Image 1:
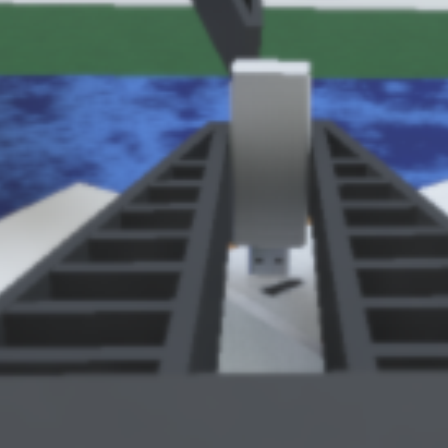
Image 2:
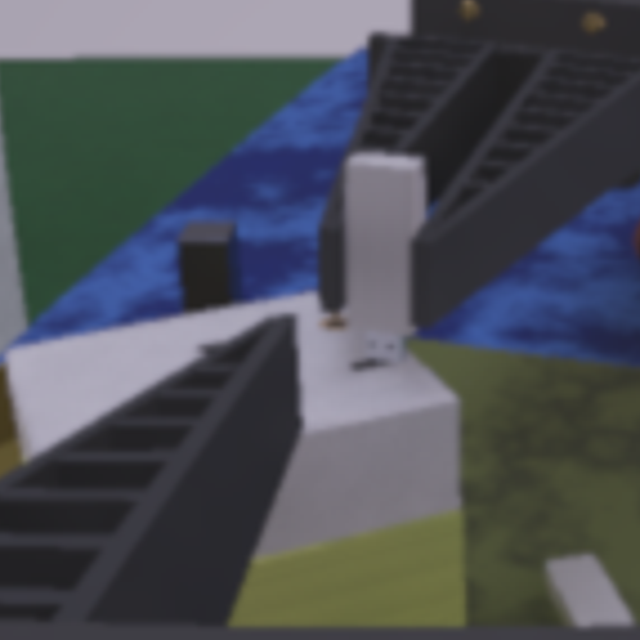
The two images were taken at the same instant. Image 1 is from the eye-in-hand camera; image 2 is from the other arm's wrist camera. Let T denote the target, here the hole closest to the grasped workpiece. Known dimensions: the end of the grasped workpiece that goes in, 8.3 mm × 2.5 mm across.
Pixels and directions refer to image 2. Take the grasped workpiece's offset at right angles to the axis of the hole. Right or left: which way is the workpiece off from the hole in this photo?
It's off to the right.
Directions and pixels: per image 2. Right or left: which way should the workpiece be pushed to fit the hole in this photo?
It should be pushed to the left.
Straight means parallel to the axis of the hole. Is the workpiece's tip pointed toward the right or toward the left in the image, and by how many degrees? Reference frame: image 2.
Toward the left, 2°
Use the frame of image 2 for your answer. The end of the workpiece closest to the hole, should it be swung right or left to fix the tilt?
It should be swung right.
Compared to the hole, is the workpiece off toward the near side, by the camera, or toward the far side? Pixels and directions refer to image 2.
Toward the near side, 2.3 mm.
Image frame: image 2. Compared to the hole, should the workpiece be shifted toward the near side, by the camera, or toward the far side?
Toward the far side, 2.3 mm.
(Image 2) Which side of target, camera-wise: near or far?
Near.
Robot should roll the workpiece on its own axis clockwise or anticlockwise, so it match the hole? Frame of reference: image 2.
anticlockwise
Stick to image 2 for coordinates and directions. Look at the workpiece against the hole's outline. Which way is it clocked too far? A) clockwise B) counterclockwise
A
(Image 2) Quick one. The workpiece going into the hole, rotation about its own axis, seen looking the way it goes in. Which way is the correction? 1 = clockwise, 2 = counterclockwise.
2
